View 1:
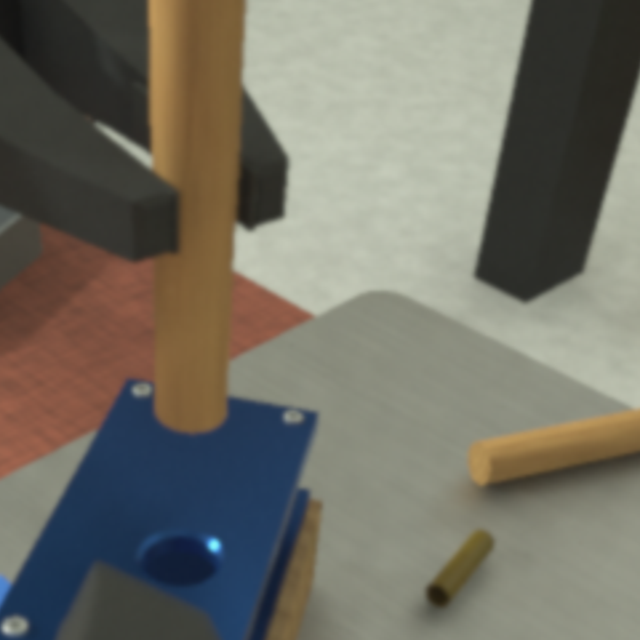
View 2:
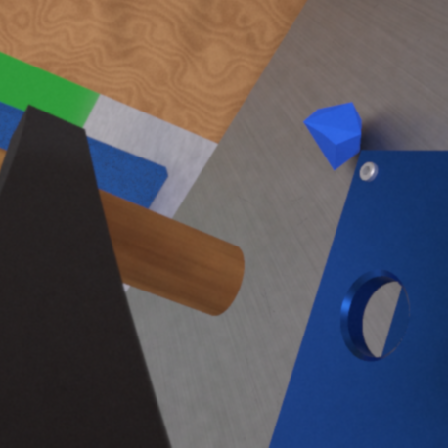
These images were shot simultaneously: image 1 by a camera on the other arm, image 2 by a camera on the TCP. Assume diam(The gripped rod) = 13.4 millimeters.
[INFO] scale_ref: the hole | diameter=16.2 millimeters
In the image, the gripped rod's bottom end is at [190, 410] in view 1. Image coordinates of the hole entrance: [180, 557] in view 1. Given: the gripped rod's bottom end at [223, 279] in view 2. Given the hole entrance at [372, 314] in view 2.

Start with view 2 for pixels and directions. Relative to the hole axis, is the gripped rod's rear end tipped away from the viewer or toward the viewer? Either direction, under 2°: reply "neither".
neither
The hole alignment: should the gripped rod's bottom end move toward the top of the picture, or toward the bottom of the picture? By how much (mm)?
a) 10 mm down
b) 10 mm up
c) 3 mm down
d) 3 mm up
d
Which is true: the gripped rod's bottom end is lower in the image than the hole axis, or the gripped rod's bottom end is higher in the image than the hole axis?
Lower
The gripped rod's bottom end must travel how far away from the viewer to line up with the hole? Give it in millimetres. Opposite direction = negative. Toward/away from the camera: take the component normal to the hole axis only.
-2
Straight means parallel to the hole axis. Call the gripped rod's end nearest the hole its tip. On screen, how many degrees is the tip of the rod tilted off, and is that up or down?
2°, down
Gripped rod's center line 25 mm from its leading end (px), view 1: [193, 285]
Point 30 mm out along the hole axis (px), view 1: [179, 435]
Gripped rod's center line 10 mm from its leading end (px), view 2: [176, 261]
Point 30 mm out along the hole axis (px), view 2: [248, 271]
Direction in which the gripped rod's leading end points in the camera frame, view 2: [0.87, 0.39, 0.30]
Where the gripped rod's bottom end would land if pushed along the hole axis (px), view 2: [363, 326]
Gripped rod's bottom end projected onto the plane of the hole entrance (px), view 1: [190, 549]
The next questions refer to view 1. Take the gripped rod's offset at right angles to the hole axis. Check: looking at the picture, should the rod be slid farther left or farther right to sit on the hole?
Farther left
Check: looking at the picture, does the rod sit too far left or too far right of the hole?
Too far right
